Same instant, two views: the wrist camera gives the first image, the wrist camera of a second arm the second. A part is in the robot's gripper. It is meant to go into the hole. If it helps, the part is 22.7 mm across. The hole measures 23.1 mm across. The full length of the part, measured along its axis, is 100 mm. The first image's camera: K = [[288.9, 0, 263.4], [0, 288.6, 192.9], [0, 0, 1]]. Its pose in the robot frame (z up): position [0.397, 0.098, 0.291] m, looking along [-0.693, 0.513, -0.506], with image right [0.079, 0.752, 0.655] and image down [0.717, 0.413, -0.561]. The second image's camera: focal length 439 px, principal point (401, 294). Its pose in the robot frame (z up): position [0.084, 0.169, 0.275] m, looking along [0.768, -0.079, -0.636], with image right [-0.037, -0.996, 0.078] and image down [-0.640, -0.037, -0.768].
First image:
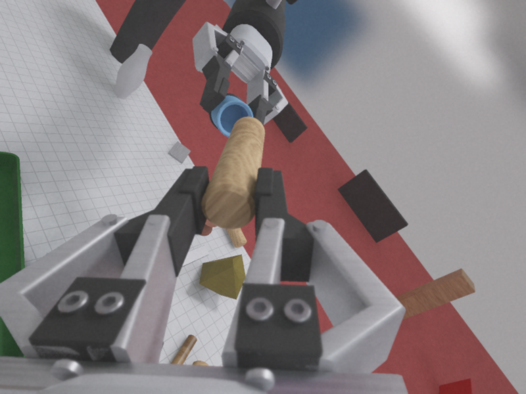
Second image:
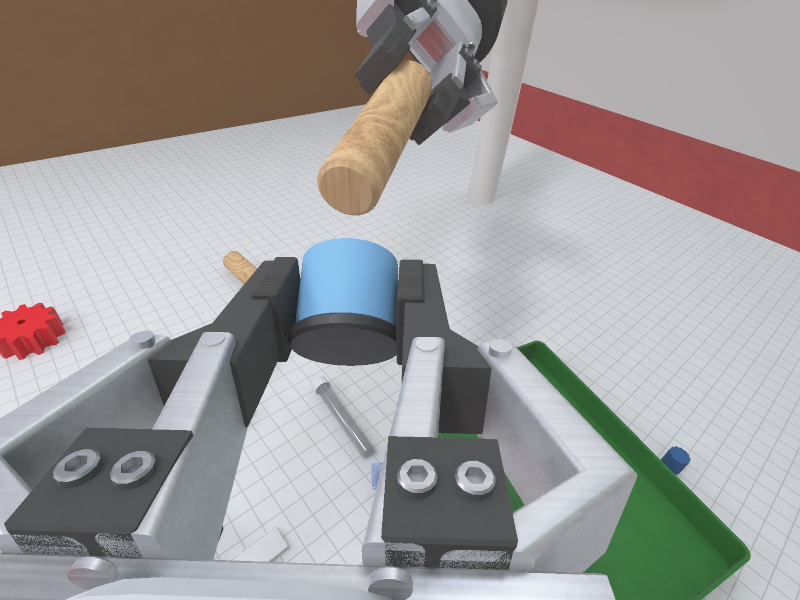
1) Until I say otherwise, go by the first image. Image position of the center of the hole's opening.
(235, 120)
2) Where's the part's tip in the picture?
(248, 131)
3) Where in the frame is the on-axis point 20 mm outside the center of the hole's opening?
(242, 126)
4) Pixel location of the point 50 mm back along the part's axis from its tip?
(241, 160)
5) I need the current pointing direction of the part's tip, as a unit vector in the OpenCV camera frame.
[0.04, -0.51, 0.86]
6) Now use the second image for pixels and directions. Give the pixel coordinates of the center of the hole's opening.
(350, 264)
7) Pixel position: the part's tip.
(346, 191)
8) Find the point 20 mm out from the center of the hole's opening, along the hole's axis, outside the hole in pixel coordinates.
(353, 213)
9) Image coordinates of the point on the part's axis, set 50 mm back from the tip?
(384, 127)
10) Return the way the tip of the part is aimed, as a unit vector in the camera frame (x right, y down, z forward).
[-0.24, 0.70, -0.68]
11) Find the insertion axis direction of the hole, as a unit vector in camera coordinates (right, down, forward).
[0.00, 0.89, -0.46]
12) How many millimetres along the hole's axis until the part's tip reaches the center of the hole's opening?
29.2 mm
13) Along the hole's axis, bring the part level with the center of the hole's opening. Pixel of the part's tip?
(341, 263)
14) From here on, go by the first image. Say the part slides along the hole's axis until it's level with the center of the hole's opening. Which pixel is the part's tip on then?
(238, 122)
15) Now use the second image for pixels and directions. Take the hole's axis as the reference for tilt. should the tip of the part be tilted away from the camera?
yes
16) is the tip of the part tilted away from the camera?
no
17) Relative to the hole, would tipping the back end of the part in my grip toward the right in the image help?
No
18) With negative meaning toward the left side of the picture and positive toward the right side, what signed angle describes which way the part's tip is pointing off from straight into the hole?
-16°
